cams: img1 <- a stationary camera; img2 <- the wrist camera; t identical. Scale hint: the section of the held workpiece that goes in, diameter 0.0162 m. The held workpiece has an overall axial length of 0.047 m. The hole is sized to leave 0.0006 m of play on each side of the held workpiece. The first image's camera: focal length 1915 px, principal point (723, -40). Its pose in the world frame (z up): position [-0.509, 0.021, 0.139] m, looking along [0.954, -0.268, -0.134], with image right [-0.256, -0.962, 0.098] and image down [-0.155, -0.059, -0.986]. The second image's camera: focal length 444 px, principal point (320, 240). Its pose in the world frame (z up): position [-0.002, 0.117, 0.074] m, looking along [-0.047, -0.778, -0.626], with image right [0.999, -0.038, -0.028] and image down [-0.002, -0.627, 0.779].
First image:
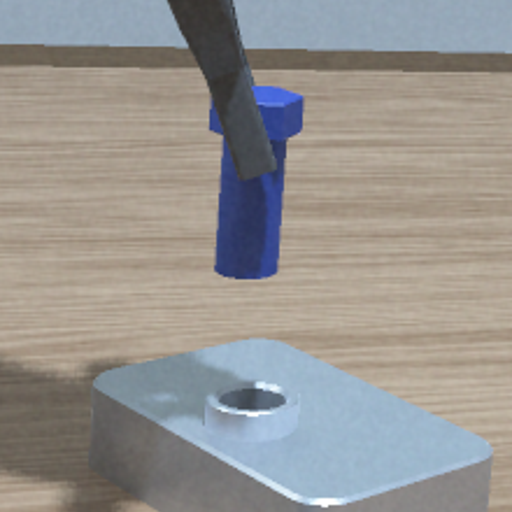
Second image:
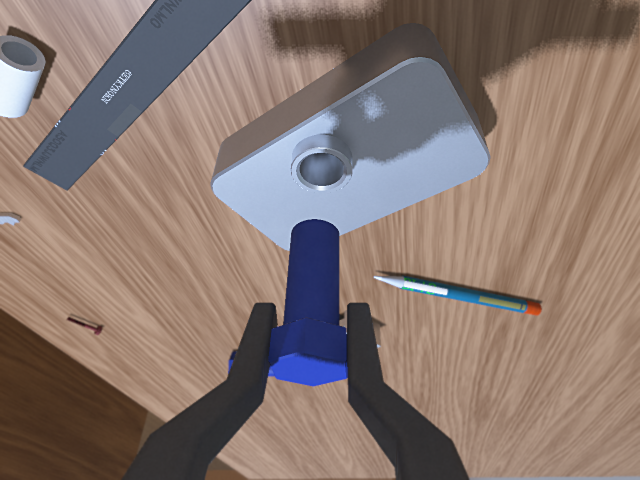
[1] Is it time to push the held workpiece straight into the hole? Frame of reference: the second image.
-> No. Shift the held workpiece 1.3 mm right and 3.9 mm to the far side. Then guide it straight in.
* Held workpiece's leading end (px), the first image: (246, 269)
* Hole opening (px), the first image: (253, 396)
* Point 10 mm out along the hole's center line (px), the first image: (255, 360)
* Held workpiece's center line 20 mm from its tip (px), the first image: (251, 195)
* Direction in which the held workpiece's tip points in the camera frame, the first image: [-0.10, 0.99, 0.13]
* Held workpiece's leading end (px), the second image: (315, 235)
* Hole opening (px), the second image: (321, 172)
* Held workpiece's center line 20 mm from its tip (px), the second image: (313, 285)
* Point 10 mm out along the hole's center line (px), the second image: (320, 190)
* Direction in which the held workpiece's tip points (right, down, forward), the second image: [0.03, -0.78, 0.63]
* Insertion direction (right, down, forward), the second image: [0.03, -0.78, 0.63]
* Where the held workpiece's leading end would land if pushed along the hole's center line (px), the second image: (318, 164)
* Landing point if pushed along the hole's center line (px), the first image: (237, 397)

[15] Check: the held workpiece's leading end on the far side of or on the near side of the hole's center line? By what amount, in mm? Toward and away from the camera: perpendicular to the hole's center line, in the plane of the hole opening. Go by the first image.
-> 1.2 mm to the near side

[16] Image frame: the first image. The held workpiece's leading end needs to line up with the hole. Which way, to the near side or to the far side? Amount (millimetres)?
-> 1.2 mm to the far side
